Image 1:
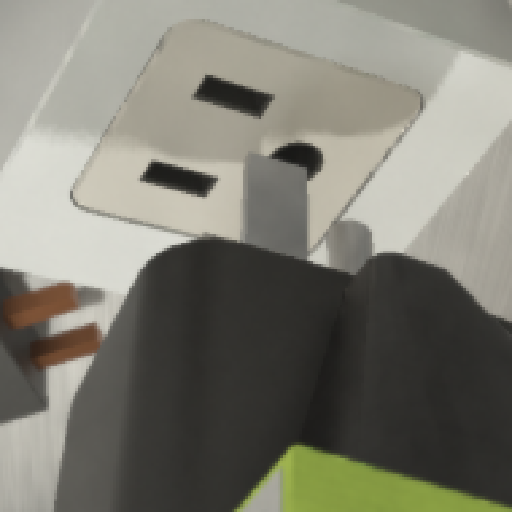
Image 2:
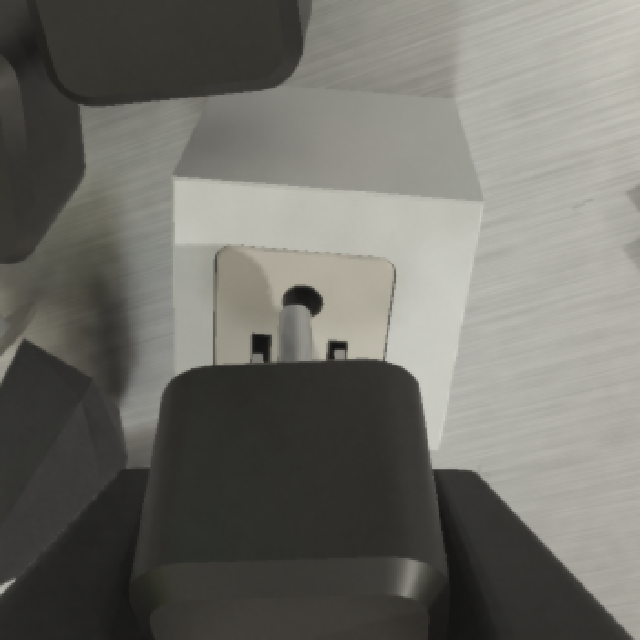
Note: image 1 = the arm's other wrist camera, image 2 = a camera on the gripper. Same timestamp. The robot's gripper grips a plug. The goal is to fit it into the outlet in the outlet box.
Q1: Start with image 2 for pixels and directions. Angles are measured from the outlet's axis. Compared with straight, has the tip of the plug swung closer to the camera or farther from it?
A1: closer
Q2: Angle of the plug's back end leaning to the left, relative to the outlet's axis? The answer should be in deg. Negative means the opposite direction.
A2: -5
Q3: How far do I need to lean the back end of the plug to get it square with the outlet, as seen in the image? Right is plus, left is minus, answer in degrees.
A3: -5°
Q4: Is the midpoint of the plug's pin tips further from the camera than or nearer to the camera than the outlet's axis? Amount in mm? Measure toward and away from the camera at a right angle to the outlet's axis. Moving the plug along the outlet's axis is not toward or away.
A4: nearer, 4.4 mm
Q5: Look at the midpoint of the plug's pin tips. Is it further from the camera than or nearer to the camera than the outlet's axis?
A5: nearer
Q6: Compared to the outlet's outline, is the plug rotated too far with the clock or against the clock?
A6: against
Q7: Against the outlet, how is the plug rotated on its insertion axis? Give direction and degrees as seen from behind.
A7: Anticlockwise 7°
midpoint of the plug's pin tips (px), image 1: (297, 216)
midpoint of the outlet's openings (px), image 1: (247, 150)
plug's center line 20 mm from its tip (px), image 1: (298, 379)
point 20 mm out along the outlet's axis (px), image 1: (279, 297)
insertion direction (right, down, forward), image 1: [-0.17, -0.60, 0.78]
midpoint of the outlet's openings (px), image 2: (300, 332)
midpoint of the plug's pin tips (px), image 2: (297, 341)
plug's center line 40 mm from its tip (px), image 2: (296, 599)
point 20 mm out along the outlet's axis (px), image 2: (291, 415)
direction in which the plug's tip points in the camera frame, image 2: [0.01, -0.60, 0.80]
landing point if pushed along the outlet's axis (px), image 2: (301, 309)
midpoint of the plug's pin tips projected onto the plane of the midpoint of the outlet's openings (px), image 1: (283, 160)
